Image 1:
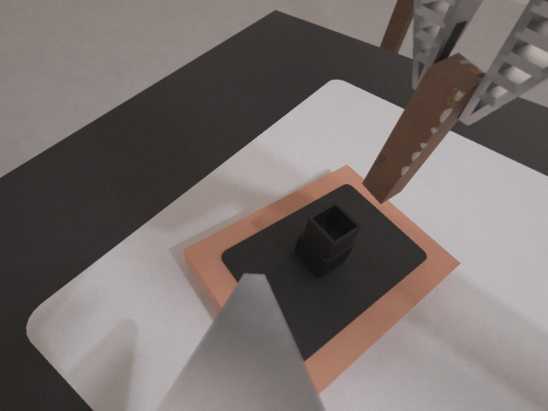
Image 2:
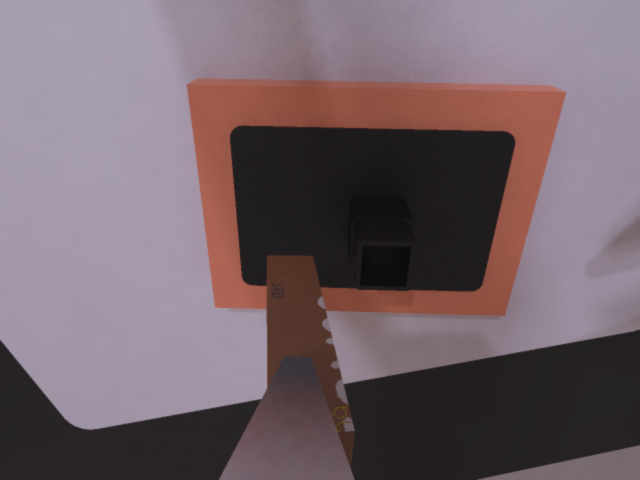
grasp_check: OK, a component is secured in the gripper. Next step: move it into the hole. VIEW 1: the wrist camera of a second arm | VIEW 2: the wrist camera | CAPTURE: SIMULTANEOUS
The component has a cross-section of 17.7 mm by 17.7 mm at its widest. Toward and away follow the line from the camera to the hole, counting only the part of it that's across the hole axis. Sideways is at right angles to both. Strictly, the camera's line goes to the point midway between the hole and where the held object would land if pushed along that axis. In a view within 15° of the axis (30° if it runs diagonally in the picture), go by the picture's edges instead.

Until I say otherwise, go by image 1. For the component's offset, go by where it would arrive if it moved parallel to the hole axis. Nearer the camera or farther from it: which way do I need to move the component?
Nearer the camera.
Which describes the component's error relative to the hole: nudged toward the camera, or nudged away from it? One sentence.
It's nudged away from the camera.
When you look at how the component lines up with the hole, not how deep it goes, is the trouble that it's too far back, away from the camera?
Yes
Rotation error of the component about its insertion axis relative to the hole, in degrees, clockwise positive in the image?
+3
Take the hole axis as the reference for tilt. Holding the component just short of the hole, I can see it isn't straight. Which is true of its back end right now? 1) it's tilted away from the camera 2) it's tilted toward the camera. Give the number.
2
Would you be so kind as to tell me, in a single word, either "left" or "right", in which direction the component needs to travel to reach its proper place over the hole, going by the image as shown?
left
